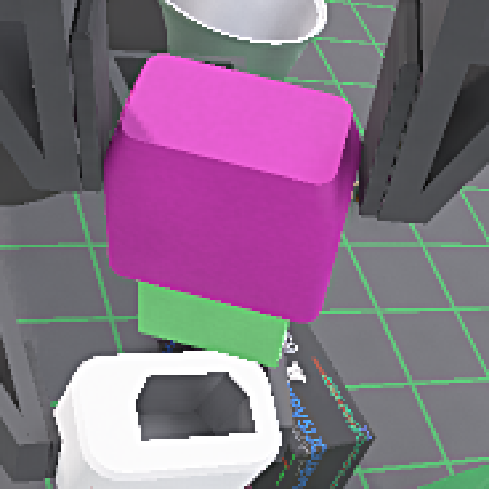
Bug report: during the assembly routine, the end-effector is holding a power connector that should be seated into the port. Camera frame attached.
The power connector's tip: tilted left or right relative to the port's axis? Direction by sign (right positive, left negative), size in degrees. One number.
16.5

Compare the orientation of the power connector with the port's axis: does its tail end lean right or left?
Left

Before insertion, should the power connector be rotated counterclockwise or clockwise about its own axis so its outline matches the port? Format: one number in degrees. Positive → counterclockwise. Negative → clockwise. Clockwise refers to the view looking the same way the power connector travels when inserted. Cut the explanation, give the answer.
26.6

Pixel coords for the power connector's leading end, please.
(217, 317)

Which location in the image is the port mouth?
(194, 405)

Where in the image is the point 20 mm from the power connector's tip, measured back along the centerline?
(226, 229)

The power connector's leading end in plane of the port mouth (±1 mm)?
No

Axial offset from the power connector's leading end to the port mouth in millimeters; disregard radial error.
26.5 mm

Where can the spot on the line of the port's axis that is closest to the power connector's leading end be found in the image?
(262, 321)

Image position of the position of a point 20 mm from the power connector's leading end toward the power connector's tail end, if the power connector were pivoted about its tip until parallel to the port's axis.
(280, 233)

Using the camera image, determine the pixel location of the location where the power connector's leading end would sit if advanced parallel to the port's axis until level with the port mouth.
(154, 403)

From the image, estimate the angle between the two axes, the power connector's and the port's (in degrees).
16.5
